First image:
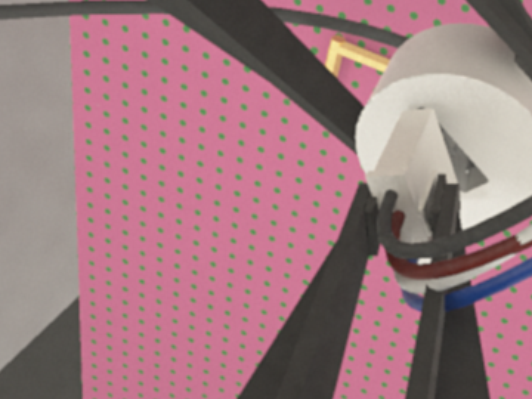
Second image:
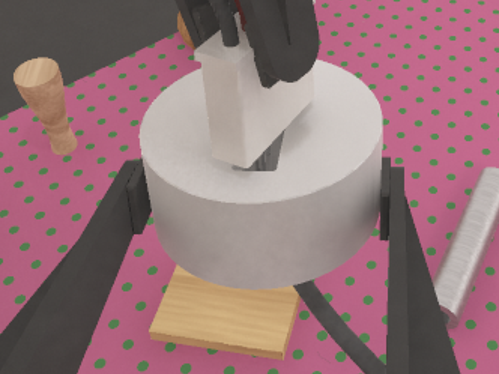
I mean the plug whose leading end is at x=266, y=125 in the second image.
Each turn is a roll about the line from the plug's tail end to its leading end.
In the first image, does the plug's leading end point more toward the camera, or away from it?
Away

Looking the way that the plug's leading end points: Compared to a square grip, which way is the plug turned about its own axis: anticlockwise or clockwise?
Anticlockwise
